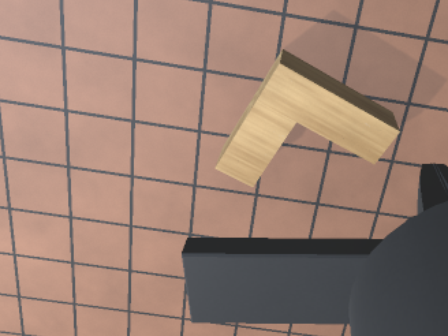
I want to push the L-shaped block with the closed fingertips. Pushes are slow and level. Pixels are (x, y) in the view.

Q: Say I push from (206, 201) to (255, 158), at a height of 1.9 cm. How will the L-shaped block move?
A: It slides along with almost no turn.
